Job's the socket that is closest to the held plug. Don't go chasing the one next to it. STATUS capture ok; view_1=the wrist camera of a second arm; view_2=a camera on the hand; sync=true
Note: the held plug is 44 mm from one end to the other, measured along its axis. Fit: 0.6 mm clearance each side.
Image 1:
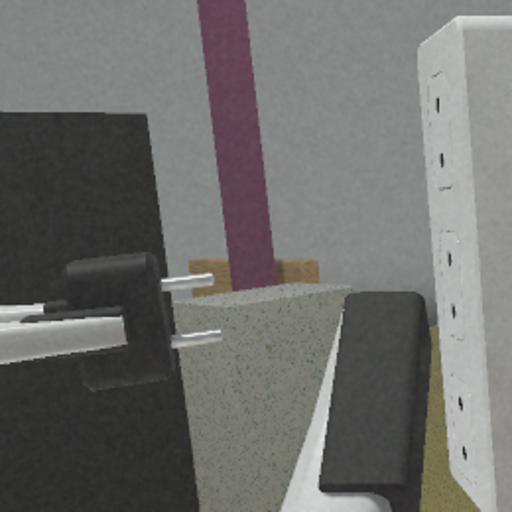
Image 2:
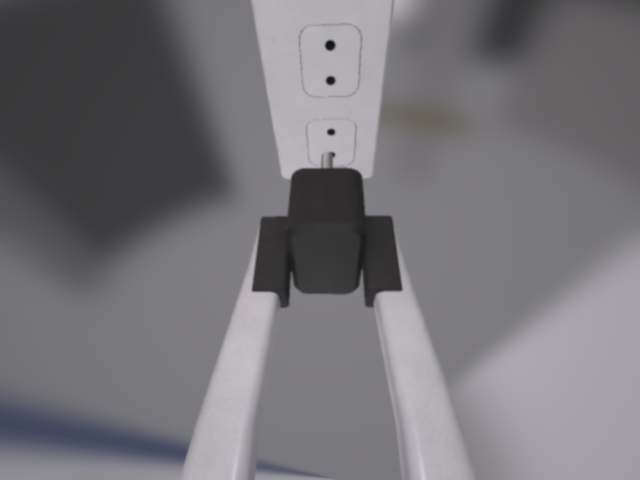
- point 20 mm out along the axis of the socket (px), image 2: [330, 85]
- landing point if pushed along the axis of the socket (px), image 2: [328, 64]
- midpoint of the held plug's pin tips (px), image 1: [218, 306]
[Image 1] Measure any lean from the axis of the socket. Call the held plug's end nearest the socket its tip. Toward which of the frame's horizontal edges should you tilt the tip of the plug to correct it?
Toward the bottom edge
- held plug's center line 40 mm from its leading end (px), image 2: [326, 257]
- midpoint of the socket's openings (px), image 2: [330, 63]
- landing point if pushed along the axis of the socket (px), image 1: [452, 284]
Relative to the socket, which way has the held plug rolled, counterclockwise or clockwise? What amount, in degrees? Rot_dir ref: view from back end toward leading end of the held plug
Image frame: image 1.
clockwise, 1 degree
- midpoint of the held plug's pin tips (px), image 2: [327, 174]
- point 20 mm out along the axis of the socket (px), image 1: [396, 290]
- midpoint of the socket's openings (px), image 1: [451, 285]
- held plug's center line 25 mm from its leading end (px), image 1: [139, 317]
